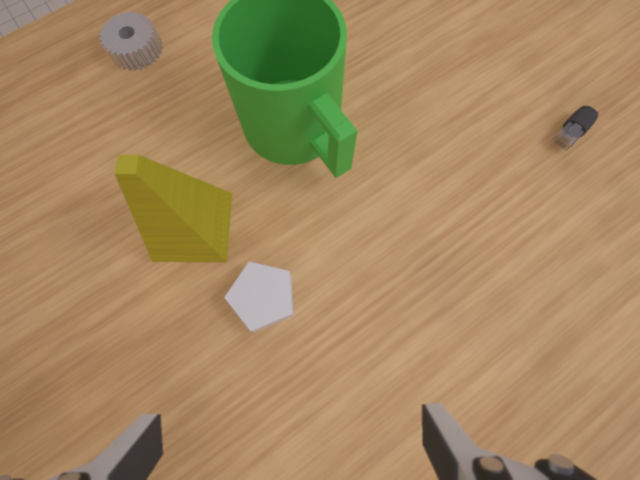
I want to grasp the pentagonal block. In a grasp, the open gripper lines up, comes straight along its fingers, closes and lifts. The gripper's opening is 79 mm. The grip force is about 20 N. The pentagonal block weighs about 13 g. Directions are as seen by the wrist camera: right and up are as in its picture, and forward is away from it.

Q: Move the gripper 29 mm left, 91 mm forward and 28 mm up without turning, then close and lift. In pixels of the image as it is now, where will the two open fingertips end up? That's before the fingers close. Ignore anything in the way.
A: (180, 296) and (323, 291)

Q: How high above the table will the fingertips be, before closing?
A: 24 mm

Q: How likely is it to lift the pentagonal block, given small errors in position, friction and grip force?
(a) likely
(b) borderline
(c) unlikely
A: c
